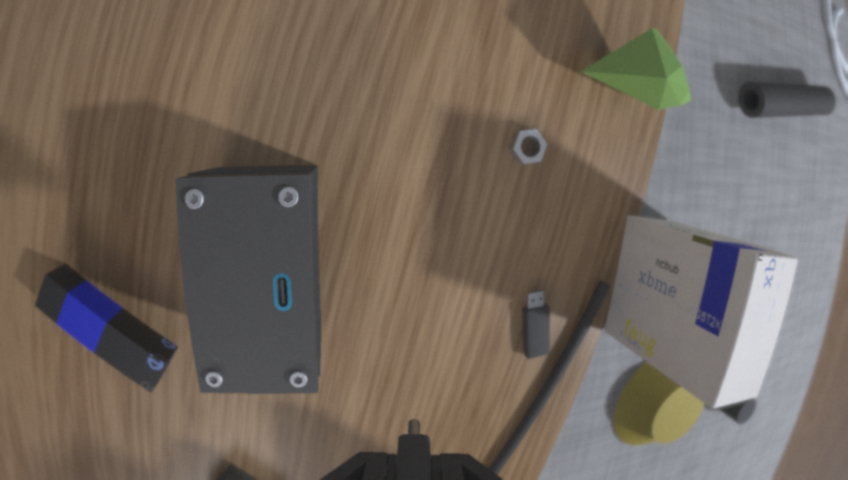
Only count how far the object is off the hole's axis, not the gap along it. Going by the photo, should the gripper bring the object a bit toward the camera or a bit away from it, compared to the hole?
A bit toward the camera, 17 mm.
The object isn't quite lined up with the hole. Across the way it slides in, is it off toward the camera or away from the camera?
away
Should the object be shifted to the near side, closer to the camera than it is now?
Yes
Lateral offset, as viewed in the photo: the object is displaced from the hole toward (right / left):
Right
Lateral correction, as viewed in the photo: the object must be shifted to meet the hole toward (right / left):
Left
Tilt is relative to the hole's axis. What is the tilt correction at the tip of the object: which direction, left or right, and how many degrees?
Left, 10.7°
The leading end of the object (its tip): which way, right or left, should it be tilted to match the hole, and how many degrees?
Left, 10.7°
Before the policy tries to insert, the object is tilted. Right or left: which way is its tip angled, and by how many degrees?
Right, 10.7 degrees
